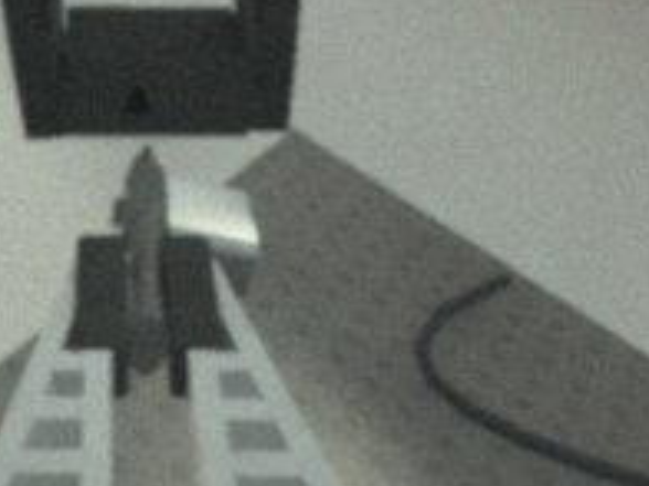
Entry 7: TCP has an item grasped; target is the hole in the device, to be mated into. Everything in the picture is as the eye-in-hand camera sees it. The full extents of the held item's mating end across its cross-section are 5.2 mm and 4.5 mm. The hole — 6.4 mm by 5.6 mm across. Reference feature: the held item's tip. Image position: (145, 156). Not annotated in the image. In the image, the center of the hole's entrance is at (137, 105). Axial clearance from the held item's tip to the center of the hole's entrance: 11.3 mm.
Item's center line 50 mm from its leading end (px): (147, 341)
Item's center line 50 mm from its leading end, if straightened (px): (159, 350)
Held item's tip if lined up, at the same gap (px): (139, 134)
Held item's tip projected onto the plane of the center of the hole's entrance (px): (143, 126)
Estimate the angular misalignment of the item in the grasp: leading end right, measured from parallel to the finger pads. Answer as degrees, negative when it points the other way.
2
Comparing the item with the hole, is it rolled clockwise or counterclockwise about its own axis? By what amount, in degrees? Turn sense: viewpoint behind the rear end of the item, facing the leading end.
Can't tell exactly from this view: probably between 17 degrees clockwise and 12 degrees counterclockwise. I'd look again from closer, or from another side.
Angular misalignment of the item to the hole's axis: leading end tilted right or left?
Right
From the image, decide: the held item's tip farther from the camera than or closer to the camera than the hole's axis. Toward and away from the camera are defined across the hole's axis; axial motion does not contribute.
Farther
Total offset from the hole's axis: 0.43 cm
